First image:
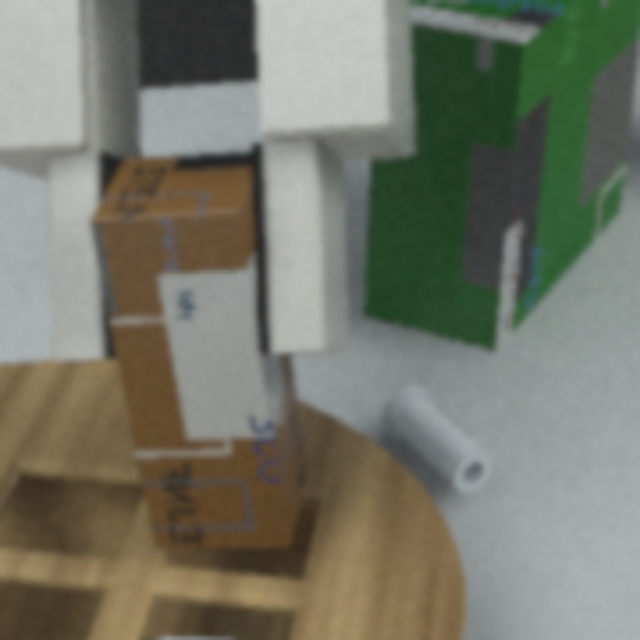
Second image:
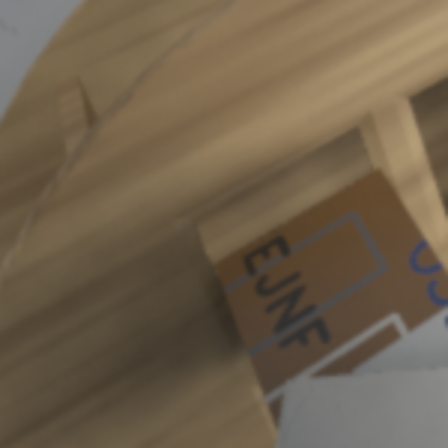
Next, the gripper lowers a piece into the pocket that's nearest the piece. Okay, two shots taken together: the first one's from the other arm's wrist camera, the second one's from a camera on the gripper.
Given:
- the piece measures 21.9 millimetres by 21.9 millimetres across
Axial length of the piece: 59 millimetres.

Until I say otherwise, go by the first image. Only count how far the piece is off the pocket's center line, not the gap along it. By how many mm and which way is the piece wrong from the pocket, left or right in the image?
2 mm left
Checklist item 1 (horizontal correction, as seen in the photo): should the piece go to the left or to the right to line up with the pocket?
Right
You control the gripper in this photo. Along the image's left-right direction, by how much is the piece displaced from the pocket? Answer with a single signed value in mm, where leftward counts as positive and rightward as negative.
+2 mm
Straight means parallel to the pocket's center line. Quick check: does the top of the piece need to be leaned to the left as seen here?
No.
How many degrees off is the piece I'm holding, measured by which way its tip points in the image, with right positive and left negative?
8°
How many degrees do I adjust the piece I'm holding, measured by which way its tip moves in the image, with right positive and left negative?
-8°
